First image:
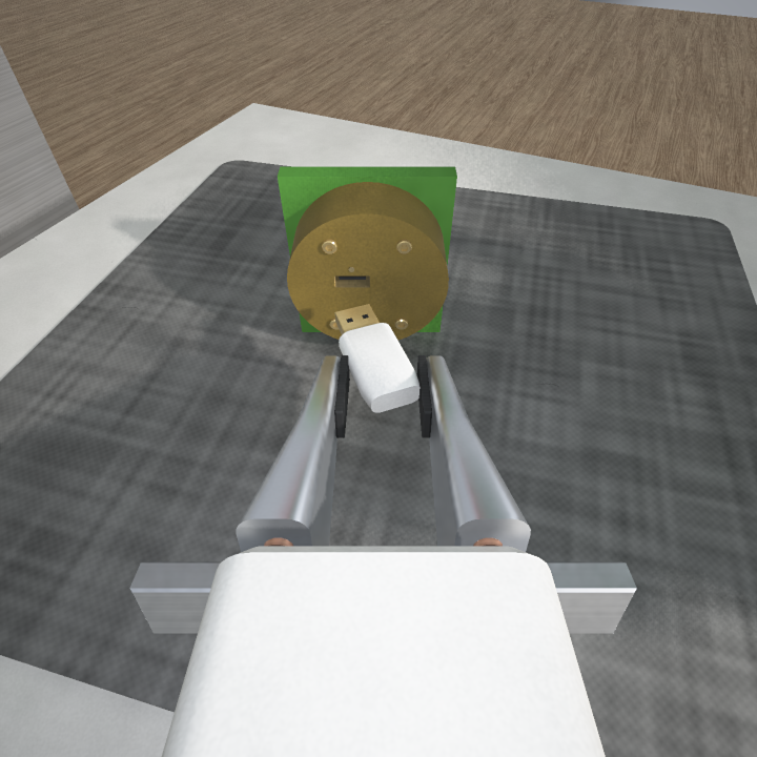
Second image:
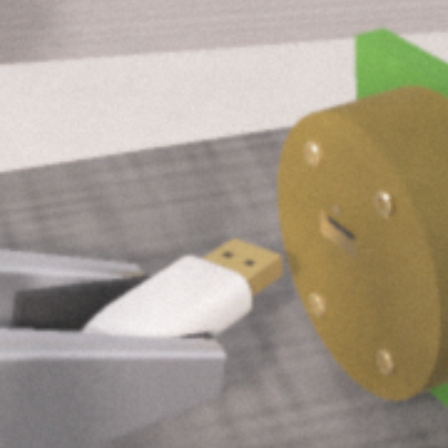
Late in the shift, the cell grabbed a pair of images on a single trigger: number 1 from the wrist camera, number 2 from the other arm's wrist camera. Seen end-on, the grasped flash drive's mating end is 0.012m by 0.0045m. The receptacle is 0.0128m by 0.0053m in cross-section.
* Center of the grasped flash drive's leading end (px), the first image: [352, 312]
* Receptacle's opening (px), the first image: [352, 281]
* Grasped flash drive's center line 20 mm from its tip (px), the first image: [372, 353]
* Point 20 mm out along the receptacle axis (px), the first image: [349, 318]
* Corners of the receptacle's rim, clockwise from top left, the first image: [333, 275], [370, 275], [370, 287], [335, 287]
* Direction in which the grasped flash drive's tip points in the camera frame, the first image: [-0.35, -0.70, 0.62]
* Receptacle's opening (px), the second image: [337, 234]
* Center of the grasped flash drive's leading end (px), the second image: [258, 256]
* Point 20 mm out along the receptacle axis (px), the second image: [249, 263]
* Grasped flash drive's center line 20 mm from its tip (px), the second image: [188, 303]
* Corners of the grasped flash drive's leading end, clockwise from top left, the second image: [233, 237], [282, 255], [283, 275], [234, 257]
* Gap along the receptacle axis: 18 mm
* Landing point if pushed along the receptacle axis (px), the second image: [339, 229]
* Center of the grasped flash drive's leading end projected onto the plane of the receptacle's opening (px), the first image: [354, 278]

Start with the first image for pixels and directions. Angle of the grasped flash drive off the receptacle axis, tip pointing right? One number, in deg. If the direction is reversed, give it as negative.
-20.7

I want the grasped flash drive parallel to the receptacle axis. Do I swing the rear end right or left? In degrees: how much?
20.7° left

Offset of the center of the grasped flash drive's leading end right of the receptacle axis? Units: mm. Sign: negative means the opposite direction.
1

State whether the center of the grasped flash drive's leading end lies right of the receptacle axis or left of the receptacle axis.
Right

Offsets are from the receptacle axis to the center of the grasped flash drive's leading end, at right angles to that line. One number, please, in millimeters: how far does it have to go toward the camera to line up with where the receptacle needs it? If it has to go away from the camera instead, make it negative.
-1 mm

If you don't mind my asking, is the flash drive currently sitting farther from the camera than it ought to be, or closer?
closer

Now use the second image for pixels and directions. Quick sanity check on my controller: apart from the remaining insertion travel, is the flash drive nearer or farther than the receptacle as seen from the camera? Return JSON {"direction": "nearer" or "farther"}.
{"direction": "nearer"}
